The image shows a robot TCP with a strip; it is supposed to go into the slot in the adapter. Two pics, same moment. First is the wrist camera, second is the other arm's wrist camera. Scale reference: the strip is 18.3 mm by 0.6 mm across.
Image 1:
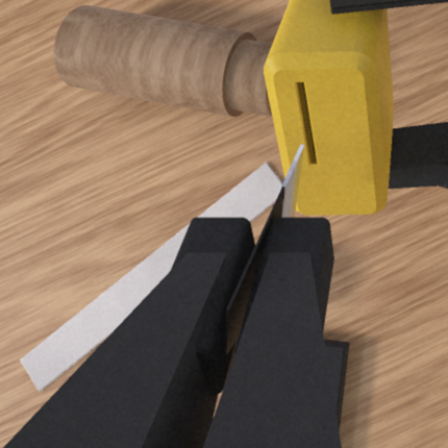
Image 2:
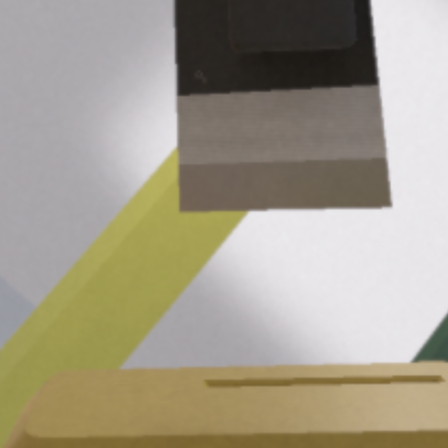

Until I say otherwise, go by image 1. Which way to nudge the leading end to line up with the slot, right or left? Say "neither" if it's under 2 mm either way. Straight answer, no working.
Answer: neither

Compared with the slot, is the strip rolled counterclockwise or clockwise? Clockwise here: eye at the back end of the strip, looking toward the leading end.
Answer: Clockwise

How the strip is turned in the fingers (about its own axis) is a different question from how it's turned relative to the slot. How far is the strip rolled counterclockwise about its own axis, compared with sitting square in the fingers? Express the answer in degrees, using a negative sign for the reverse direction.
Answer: -12

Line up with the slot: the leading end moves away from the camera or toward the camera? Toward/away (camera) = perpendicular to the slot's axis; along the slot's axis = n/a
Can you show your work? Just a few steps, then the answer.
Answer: Image 1: leading end at [297, 184], slot at [307, 126]
Image 2: leading end at [283, 210], slot at [323, 381]
Let g be the gap along the axis, d the offset away from image 1's camera, and s the offset to the right in image 1
s ≈ 0.8 mm
In image 1 it looks 10.1 mm out along the axis: 0.63 g + 0.78 d = 10.1
In image 2 it looks 12.8 mm out along the axis: 0.96 g + 0.06 d - 0.27 s = 12.8
Solving: g = 13.4 mm, d = 2.1 mm
Final answer: Toward

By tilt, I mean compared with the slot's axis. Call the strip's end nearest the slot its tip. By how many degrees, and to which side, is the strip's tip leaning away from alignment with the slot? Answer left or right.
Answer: 7 degrees, right
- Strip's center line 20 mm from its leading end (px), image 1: [257, 278]
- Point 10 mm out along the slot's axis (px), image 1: [298, 161]
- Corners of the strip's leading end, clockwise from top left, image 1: [300, 145], [304, 146], [294, 221], [290, 220]
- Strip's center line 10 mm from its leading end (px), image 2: [275, 91]
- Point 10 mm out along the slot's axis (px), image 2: [313, 251]
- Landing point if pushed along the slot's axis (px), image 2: [294, 381]
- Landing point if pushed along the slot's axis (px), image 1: [309, 136]

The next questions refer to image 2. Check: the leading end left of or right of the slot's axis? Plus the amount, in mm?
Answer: 2.4 mm left

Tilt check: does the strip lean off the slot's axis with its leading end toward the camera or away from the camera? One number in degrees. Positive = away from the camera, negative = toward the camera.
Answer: -7
